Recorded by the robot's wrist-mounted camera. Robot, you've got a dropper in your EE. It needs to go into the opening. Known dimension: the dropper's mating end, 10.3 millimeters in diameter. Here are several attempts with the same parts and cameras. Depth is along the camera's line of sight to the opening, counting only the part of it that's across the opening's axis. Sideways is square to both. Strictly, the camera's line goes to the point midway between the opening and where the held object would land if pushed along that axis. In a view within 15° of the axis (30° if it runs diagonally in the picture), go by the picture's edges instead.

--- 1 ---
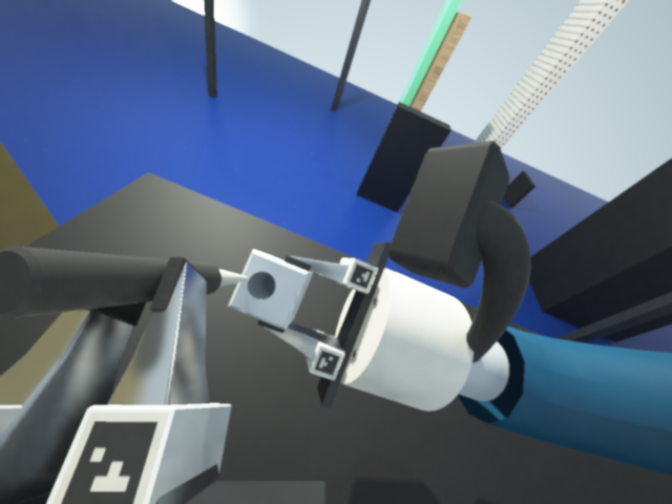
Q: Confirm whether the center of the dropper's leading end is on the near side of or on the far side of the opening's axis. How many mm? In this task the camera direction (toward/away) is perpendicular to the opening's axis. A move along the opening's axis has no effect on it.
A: Far side, 8.5 mm
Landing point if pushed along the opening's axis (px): (246, 278)

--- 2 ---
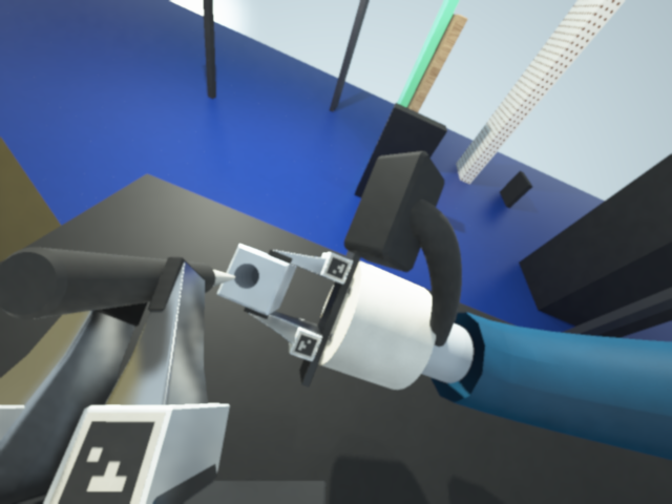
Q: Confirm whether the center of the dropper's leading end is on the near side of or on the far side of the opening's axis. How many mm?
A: Far side, 2.1 mm
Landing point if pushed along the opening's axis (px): (243, 277)

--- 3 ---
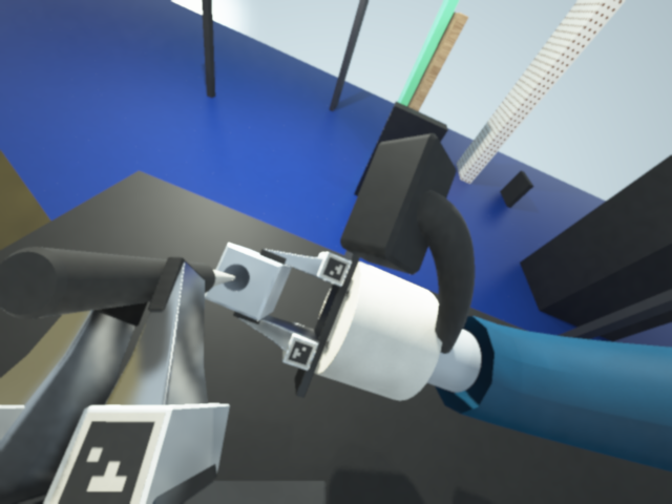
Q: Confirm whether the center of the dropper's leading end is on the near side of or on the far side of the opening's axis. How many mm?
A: 0.0 mm
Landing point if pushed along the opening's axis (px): (235, 277)

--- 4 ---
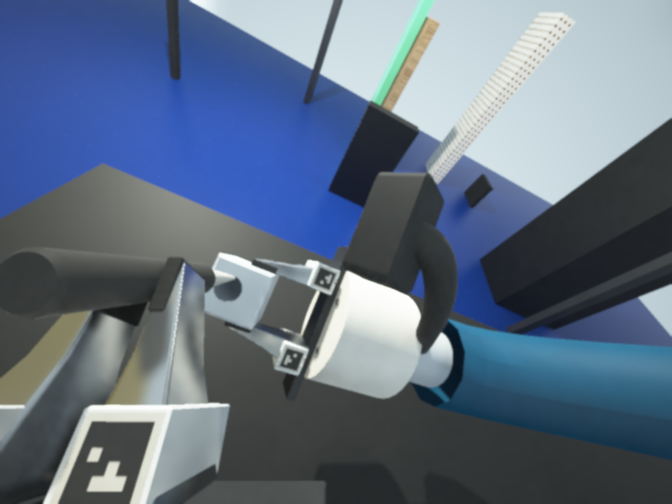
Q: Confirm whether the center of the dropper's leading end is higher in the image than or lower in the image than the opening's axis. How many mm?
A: Higher, 6.5 mm
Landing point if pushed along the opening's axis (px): (236, 277)

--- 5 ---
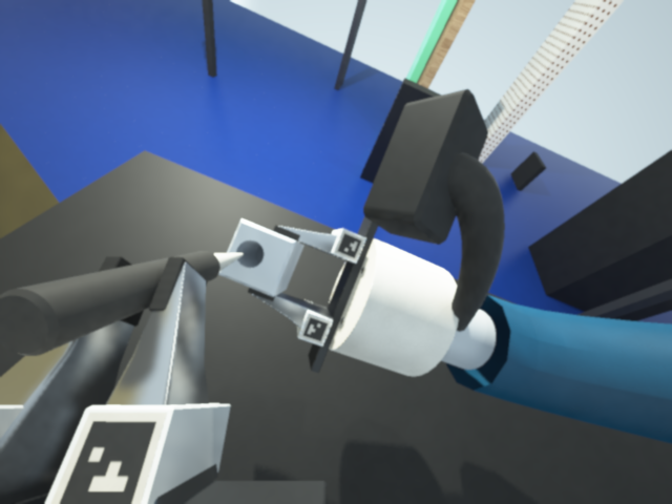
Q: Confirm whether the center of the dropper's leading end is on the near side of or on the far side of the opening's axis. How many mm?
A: Far side, 4.3 mm
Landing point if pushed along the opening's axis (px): (242, 254)

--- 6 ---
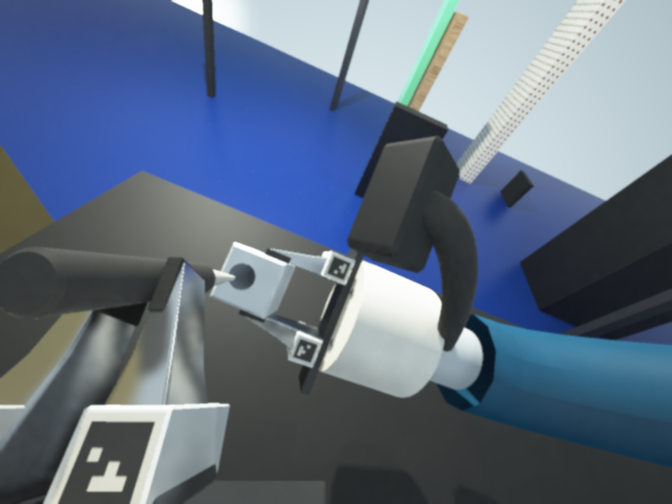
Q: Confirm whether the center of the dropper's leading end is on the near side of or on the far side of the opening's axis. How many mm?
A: Far side, 2.7 mm
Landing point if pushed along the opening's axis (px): (237, 277)

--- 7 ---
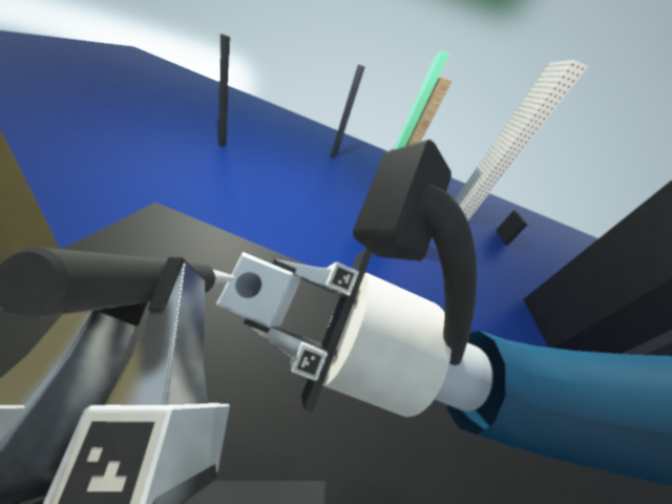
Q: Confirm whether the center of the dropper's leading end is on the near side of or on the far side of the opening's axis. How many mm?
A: Far side, 6.1 mm
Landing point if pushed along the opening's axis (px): (240, 280)

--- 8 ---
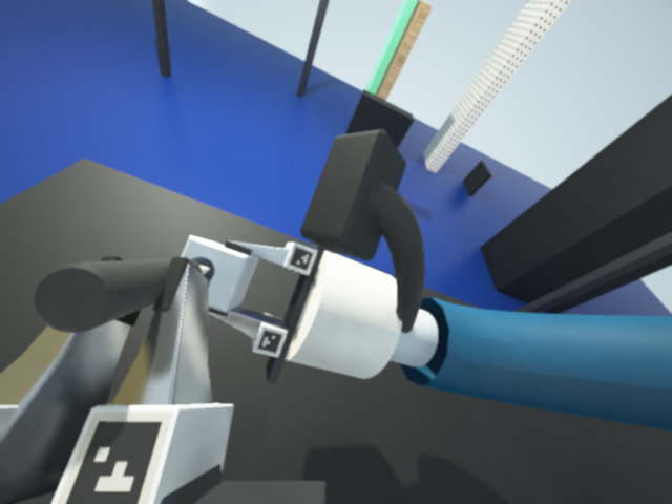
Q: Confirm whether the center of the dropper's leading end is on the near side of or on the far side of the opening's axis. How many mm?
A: Near side, 5.6 mm
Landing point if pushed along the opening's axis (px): (210, 269)
